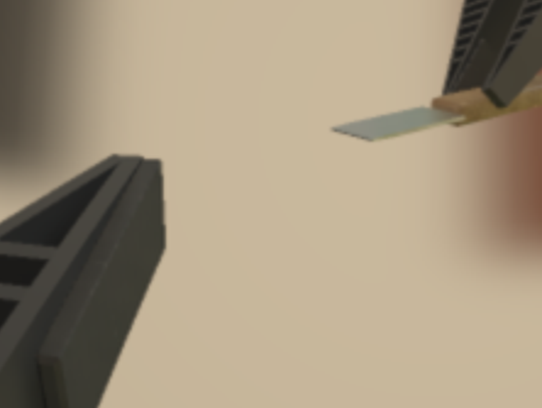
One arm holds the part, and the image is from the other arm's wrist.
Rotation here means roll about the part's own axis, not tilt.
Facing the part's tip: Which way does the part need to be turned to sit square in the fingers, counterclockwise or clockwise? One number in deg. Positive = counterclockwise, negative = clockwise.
19
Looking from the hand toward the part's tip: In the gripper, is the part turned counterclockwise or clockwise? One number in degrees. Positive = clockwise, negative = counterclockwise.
-19
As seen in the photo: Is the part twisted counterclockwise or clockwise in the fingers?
Clockwise
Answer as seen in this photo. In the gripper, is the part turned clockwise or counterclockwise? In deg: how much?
Clockwise, 19°
